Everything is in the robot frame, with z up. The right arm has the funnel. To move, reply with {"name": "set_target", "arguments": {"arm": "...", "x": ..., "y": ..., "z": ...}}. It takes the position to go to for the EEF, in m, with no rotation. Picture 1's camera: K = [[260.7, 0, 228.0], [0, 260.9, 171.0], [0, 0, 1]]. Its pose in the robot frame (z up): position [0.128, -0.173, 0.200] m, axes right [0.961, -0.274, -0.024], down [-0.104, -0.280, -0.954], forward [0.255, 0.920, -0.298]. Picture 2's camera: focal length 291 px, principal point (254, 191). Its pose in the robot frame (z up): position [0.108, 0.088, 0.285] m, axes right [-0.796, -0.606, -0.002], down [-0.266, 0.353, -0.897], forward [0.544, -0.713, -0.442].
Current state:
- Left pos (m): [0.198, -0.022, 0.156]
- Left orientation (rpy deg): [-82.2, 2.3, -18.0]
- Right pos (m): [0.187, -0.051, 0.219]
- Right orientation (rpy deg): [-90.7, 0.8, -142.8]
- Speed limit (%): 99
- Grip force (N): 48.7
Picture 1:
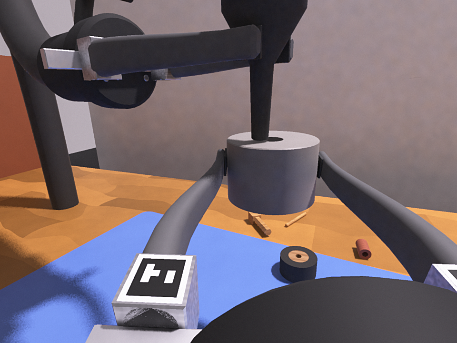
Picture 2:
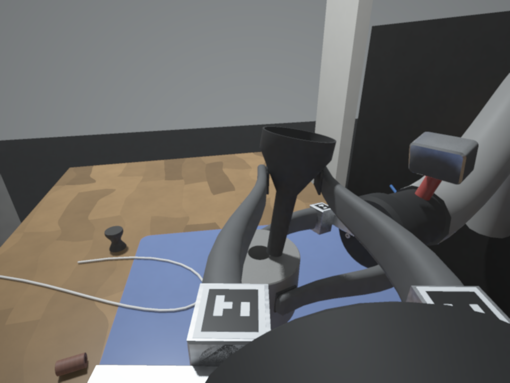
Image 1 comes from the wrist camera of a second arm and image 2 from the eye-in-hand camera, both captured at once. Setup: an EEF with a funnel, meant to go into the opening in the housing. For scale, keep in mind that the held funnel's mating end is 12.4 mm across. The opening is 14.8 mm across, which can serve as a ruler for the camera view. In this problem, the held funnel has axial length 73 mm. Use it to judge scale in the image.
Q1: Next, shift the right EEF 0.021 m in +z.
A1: {"name": "set_target", "arguments": {"arm": "right", "x": 0.187, "y": -0.051, "z": 0.240}}
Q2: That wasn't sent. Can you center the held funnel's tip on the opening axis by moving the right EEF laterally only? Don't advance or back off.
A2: {"name": "set_target", "arguments": {"arm": "right", "x": 0.196, "y": -0.048, "z": 0.219}}
